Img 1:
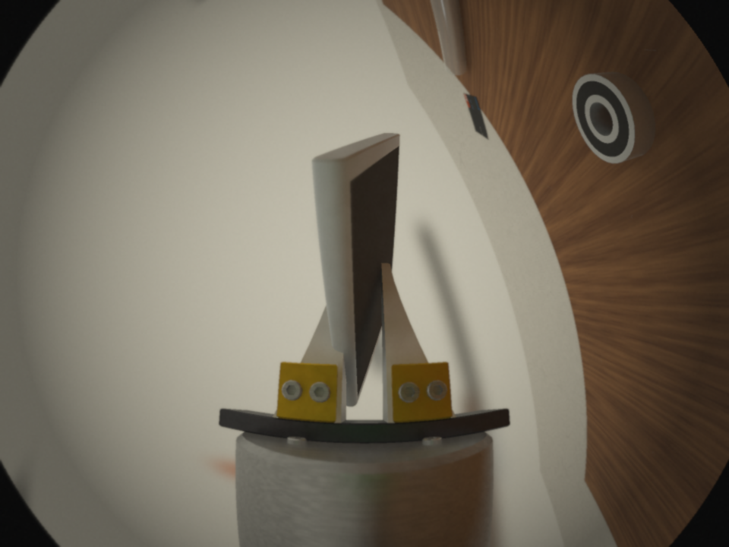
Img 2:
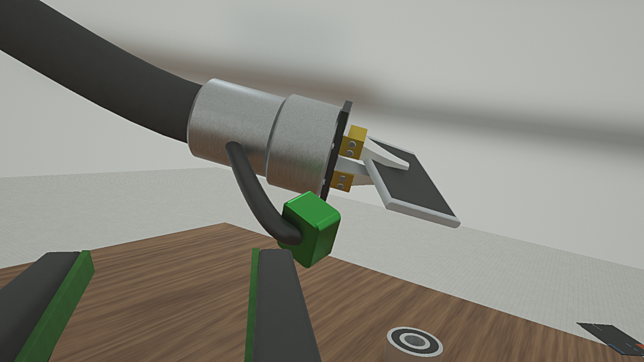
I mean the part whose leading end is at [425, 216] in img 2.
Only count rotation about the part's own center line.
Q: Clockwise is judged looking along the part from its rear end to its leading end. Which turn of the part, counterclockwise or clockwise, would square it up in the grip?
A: Clockwise
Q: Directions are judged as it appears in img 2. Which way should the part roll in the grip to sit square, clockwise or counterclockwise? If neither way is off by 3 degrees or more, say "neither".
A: Counterclockwise
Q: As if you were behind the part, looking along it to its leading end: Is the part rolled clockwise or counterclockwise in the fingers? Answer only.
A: Counterclockwise
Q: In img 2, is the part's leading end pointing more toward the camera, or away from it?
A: Toward
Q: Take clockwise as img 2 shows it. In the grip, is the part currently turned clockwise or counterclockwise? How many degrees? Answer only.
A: 16 degrees clockwise
